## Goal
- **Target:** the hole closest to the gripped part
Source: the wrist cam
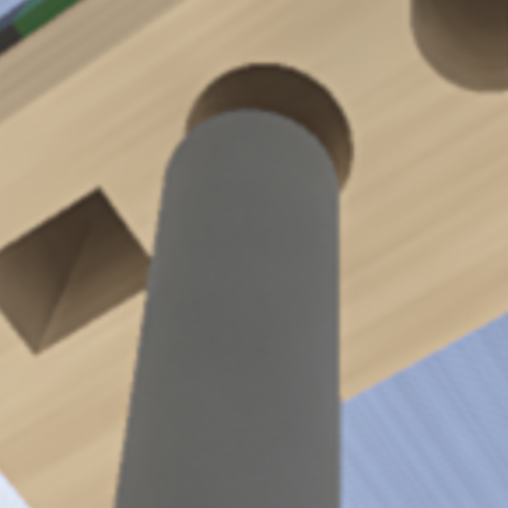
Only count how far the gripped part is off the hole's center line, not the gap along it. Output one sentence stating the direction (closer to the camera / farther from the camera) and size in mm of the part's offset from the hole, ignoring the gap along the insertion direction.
The part is 0.7 mm farther from the camera.
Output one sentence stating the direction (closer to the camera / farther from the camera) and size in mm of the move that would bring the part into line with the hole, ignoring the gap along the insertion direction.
Move it 0.7 mm closer to the camera.
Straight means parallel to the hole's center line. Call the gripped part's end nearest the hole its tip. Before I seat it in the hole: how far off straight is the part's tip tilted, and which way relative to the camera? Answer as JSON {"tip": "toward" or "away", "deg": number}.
{"tip": "toward", "deg": 4}
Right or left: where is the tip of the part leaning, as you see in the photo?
left
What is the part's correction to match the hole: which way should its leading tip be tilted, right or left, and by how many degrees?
Right, 5 degrees
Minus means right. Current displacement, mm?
0.7 mm
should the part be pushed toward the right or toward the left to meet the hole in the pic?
toward the right
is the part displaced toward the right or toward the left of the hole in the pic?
toward the left
